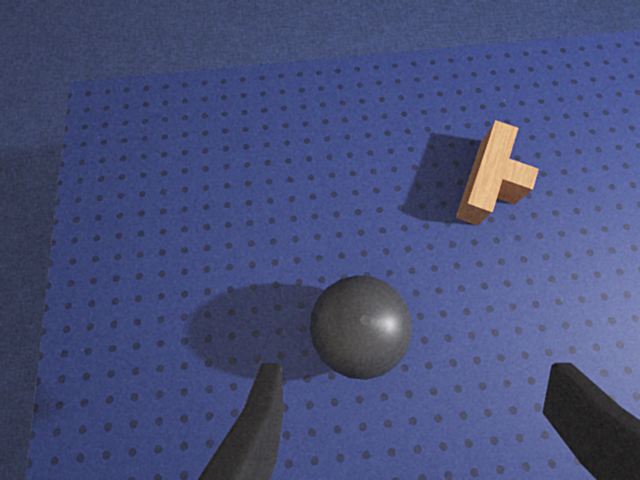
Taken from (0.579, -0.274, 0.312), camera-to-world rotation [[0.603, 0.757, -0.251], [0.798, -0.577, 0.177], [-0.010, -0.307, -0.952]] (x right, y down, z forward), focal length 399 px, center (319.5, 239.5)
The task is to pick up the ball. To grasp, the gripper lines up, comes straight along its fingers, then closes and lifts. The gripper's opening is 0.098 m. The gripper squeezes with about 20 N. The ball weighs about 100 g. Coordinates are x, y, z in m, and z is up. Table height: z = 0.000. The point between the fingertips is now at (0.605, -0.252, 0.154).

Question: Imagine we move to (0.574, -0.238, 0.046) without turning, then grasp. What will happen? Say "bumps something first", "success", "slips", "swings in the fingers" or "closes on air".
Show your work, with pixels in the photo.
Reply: Open fingertips: (287, 328) and (437, 327)
Their height above the table: 0.046 m
Way in: clear.
The fingers overlap it by 0.023 m from their tips.
Width at the pads: 0.064 m
Once gripped, the pads press on it about 20° from head-on.
Weight: about 100 g
Center of mass: (360, 325)
The pads can hold that.
Answer: success

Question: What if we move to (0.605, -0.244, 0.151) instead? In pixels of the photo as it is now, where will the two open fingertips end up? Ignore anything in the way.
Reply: (299, 376) and (556, 376)

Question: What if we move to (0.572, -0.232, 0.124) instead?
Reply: (281, 299) and (489, 298)
